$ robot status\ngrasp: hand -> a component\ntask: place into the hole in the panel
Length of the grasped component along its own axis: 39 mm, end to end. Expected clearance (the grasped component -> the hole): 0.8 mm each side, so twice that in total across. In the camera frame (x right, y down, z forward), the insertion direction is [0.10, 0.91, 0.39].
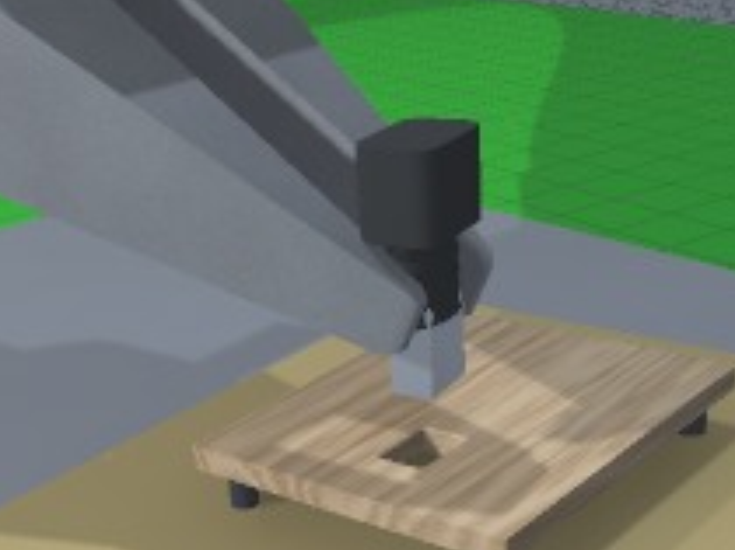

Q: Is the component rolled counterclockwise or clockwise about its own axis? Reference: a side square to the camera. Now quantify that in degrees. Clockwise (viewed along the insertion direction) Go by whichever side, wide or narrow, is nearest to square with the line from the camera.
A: Clockwise, 28 degrees
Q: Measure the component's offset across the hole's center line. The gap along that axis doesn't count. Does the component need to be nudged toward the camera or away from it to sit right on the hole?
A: Away from it
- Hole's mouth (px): [422, 447]
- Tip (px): [429, 384]
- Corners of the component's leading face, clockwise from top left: [394, 394], [426, 369], [463, 375], [432, 400]
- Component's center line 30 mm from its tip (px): [420, 197]
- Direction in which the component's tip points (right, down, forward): [0.10, 0.91, 0.39]
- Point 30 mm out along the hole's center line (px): [413, 271]
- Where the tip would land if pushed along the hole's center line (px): [432, 460]
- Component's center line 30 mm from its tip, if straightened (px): [420, 197]
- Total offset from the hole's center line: 5.2 mm
